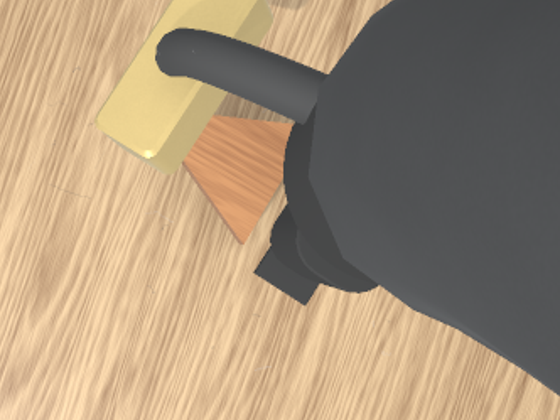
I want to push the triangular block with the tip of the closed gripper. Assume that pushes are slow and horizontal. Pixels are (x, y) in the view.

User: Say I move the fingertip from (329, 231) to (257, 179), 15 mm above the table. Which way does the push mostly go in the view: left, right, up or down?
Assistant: left

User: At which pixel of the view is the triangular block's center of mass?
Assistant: (232, 161)

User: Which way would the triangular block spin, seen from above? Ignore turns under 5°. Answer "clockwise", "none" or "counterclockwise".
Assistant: none
